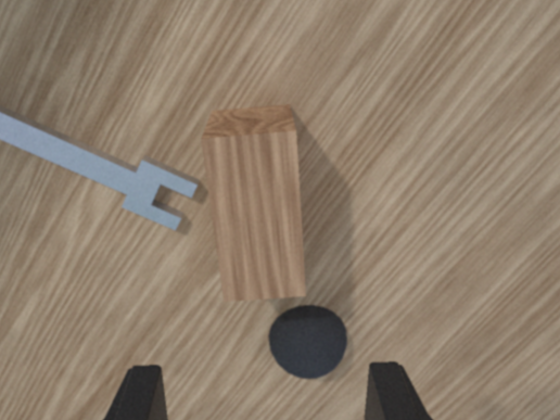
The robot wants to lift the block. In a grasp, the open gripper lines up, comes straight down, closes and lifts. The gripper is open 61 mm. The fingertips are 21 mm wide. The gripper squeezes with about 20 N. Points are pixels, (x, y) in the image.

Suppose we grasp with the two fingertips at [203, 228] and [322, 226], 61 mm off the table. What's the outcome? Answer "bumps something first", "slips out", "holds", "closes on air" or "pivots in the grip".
closes on air
